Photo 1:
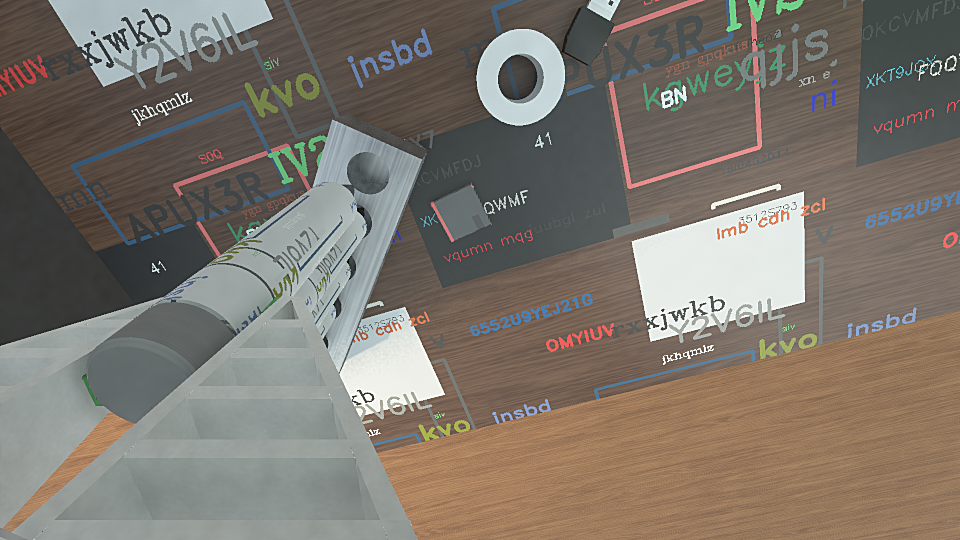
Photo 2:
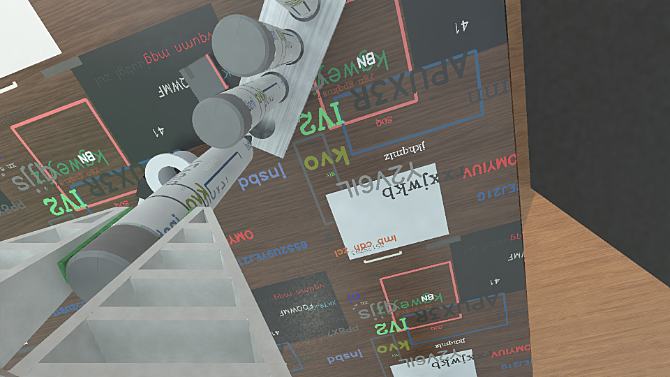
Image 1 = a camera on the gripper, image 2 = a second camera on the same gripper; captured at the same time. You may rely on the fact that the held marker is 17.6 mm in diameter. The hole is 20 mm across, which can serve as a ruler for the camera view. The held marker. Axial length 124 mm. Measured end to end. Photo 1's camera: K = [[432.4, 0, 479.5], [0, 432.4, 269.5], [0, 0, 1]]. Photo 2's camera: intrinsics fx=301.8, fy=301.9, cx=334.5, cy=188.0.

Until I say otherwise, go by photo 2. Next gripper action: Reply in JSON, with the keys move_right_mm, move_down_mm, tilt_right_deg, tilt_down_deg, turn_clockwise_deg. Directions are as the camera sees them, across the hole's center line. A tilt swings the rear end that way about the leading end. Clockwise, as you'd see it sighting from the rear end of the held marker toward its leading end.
{"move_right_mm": 0.0, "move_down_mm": -0.8, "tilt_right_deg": 1, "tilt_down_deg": 0, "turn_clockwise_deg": 0}
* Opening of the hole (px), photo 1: [368, 173]
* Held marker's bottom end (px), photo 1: [352, 186]
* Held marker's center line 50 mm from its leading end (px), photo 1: [310, 226]
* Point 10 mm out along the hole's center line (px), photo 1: [362, 178]
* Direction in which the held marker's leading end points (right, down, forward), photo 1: [-0.01, -0.42, 0.91]
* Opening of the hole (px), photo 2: [260, 124]
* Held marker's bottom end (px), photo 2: [250, 136]
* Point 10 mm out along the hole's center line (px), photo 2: [257, 128]
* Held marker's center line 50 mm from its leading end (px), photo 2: [220, 166]
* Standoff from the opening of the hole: 27.9 mm
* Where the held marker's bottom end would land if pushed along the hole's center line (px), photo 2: [260, 125]
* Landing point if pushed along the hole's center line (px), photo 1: [367, 171]
